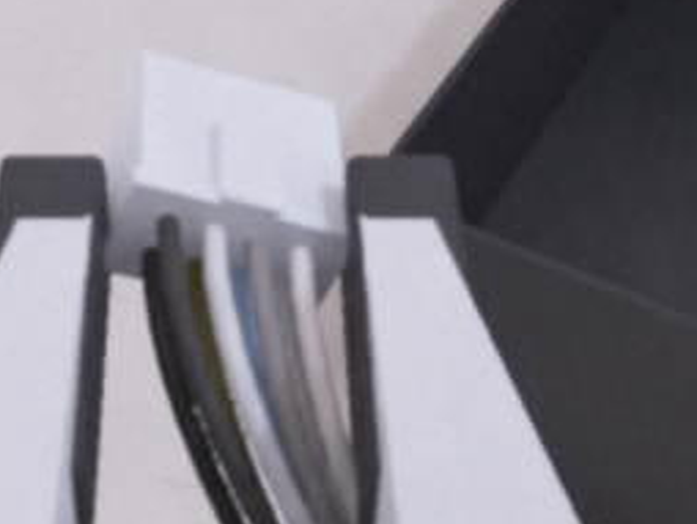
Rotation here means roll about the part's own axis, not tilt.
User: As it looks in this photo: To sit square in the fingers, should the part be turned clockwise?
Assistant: No
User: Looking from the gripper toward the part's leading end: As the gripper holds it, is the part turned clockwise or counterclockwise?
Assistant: Clockwise
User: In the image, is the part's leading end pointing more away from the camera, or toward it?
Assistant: Away
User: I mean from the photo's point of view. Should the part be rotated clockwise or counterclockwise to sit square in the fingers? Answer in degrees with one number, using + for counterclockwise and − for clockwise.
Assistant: 21
